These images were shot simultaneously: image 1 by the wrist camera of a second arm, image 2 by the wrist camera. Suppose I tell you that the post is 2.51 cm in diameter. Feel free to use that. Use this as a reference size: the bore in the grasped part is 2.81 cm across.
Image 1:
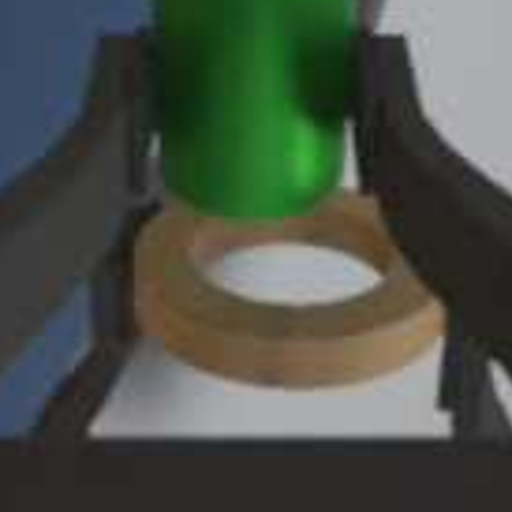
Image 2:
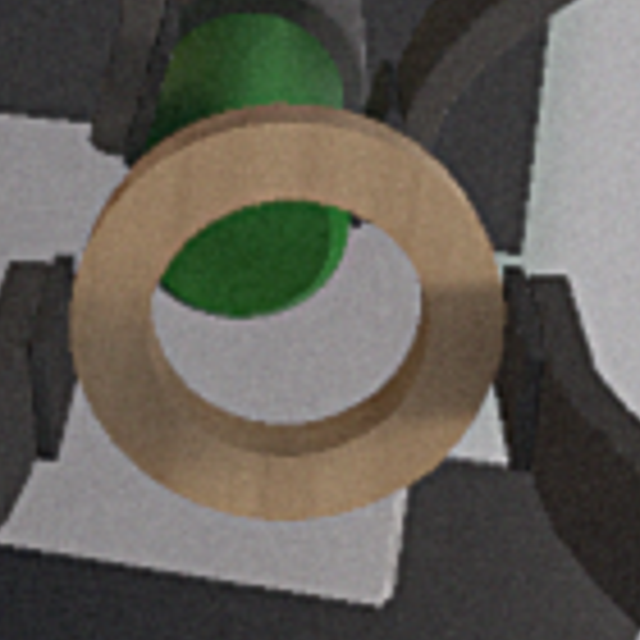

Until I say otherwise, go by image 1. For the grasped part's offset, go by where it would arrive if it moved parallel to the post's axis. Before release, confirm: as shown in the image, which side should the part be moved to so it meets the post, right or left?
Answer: Left
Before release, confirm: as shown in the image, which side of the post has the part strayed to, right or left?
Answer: Right
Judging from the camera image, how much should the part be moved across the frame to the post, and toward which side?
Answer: 6 mm toward the left
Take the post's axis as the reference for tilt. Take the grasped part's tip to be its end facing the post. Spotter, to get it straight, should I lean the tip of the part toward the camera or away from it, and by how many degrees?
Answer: Toward the camera, 10°
